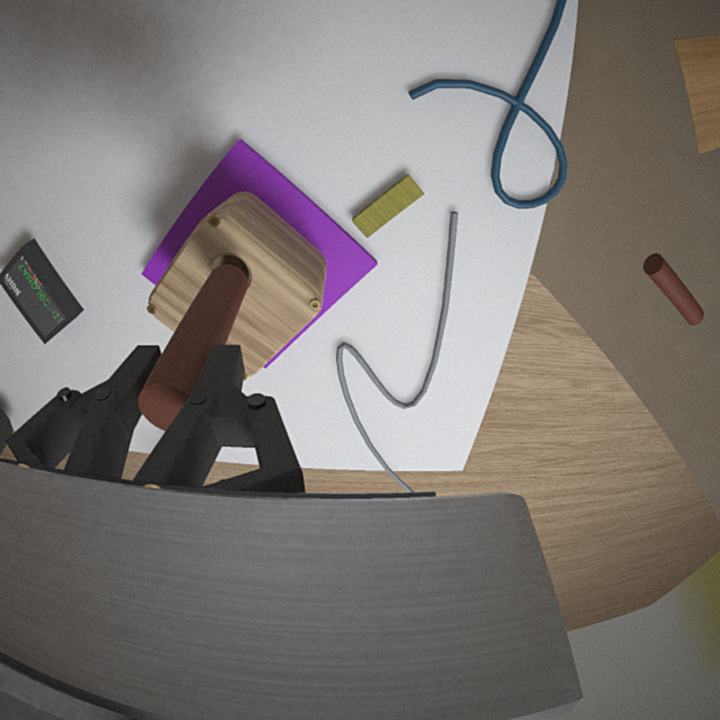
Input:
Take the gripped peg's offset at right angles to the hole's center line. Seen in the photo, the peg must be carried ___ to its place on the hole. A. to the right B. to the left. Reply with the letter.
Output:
B
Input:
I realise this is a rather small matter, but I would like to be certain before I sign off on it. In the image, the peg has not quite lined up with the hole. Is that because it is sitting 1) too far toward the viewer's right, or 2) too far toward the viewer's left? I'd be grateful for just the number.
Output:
1
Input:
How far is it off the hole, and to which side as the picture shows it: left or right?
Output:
2.3 mm to the right
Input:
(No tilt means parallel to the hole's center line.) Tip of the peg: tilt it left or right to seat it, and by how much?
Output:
Right by 3°
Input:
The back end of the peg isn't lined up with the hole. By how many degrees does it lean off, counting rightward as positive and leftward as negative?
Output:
+3°
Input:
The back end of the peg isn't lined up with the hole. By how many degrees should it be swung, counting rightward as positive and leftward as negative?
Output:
-3°
